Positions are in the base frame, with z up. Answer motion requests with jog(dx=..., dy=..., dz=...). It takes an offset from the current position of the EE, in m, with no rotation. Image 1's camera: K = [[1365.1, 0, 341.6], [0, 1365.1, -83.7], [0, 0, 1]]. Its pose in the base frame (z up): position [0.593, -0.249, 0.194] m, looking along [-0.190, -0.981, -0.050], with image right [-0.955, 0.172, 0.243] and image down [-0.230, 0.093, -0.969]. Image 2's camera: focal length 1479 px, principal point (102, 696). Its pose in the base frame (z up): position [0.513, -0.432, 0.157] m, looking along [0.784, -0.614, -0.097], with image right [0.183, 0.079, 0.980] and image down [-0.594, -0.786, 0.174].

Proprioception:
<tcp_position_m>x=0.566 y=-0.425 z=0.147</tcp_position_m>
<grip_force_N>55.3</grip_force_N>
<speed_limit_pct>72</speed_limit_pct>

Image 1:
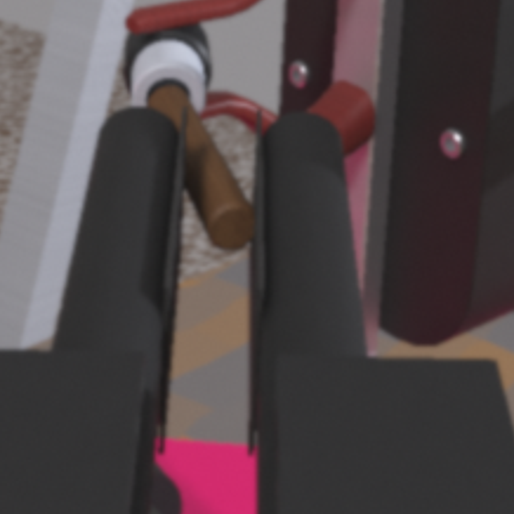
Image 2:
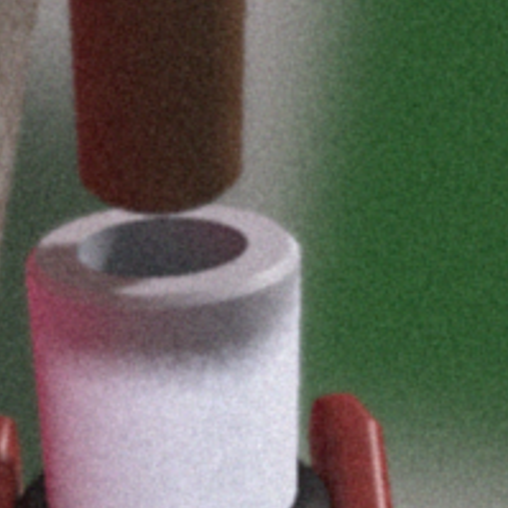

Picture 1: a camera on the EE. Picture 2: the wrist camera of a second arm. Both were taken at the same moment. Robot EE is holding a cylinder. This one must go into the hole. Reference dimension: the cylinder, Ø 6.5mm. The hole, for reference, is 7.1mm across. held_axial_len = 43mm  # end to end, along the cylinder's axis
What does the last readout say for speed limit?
72%
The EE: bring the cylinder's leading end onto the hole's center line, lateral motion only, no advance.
jog(dx=0.000, dy=0.000, dz=0.000)
